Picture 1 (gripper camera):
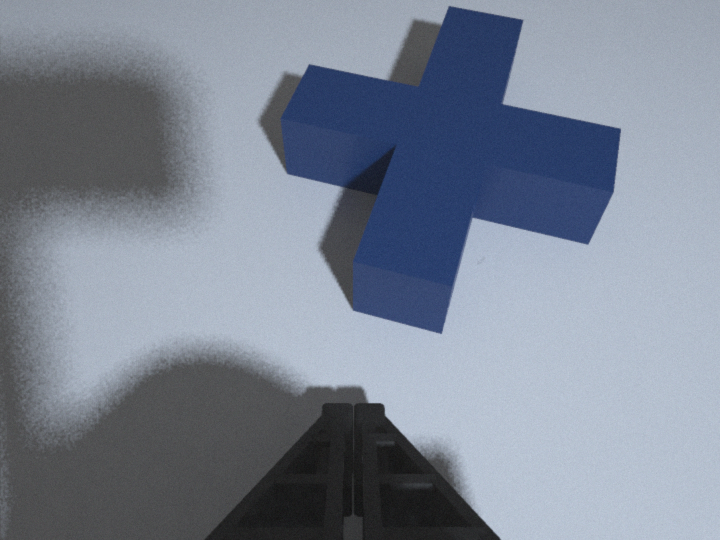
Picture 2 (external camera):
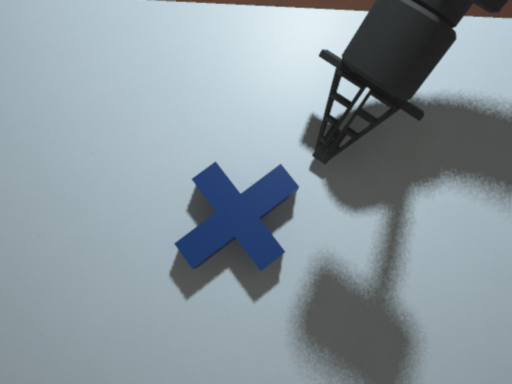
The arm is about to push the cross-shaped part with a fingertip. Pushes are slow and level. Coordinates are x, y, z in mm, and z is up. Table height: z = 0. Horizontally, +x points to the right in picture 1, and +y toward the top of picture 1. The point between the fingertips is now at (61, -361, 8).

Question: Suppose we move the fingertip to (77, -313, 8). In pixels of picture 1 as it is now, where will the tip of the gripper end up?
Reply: (413, 246)

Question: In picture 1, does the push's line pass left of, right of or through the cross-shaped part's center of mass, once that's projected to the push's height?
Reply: Through it

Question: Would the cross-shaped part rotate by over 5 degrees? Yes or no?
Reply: No
